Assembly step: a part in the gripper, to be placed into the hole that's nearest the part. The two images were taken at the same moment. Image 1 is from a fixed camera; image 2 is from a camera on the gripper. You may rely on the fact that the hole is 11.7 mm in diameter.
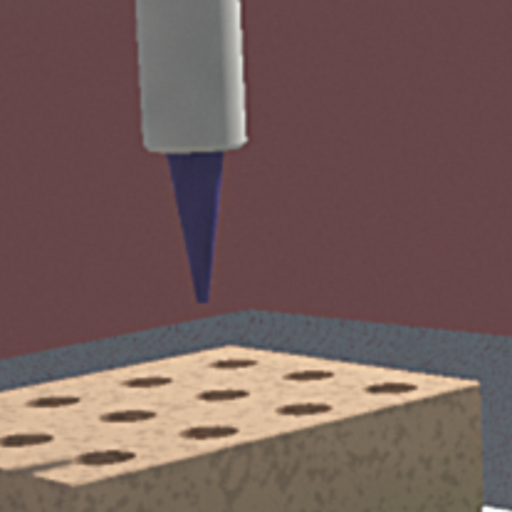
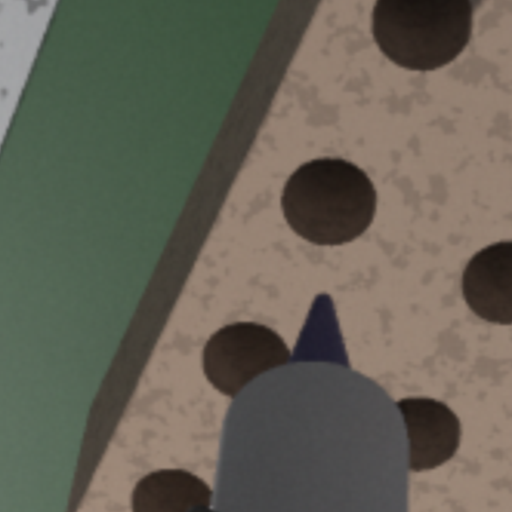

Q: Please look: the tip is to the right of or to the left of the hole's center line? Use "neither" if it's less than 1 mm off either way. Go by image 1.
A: neither
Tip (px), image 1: (202, 302)
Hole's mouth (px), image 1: (208, 432)
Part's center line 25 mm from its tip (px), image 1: (196, 169)
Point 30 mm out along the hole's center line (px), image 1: (200, 275)
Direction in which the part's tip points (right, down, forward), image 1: [0.03, 0.99, 0.16]
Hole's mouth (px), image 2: (329, 202)
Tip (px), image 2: (323, 301)
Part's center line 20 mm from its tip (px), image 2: (317, 393)
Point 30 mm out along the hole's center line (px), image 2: (322, 322)
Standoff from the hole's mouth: 24.8 mm
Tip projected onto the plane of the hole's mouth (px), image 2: (328, 204)
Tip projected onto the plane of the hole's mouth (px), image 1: (209, 432)
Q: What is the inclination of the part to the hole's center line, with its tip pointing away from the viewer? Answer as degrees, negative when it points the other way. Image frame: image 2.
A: 0
